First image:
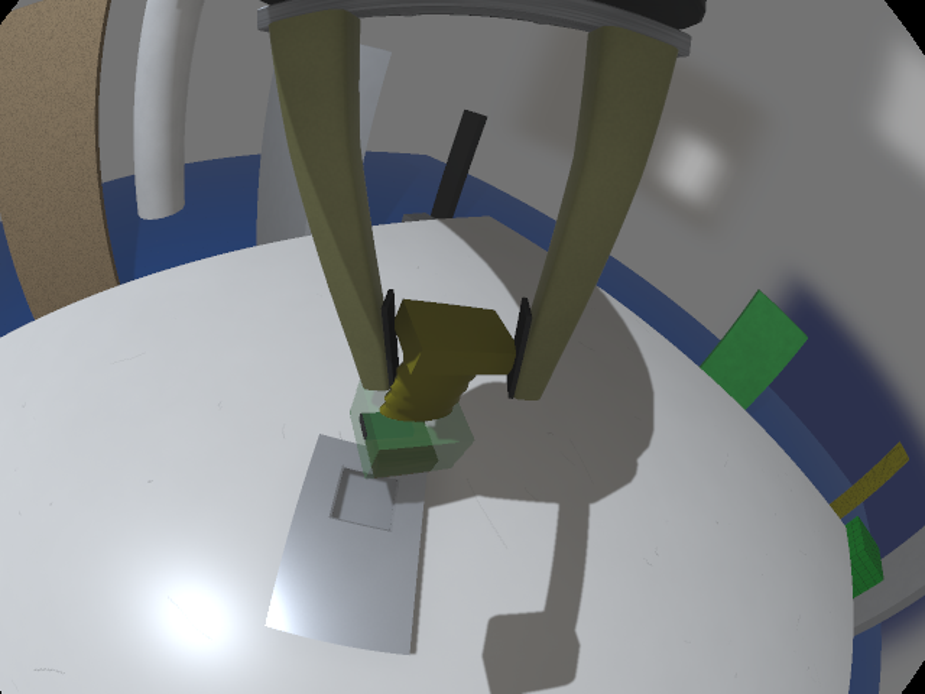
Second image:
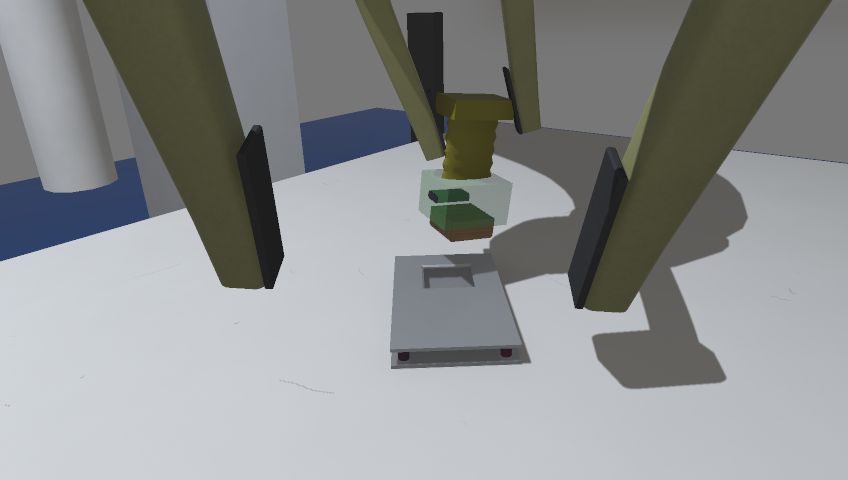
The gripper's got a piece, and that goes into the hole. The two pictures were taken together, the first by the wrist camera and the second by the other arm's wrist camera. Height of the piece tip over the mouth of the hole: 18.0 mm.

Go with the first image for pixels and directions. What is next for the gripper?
Tilt the piece's top 6 deg left, pivoting on its bottom. Turn it 24 deg clockwise, as seen from its top. Move the piece 6.4 mm left and 17.3 mm to the near side. Then slide it straight in.

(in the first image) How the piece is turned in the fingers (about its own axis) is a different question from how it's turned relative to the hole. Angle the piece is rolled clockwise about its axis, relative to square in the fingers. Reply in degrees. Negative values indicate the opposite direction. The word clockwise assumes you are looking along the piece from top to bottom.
-24
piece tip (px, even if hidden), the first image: (394, 450)
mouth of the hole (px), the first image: (365, 497)
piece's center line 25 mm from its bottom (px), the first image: (412, 418)
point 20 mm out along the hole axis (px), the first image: (370, 477)
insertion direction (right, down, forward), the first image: [-0.29, 0.71, 0.64]
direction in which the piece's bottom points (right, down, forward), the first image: [-0.39, 0.68, 0.62]
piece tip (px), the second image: (460, 231)
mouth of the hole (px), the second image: (448, 275)
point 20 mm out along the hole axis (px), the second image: (447, 240)
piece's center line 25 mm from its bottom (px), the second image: (465, 187)
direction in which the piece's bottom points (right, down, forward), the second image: [-0.08, 0.92, 0.38]
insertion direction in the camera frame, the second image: [0.03, 0.92, 0.39]
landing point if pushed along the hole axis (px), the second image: (460, 261)
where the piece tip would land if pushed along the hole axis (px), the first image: (388, 469)
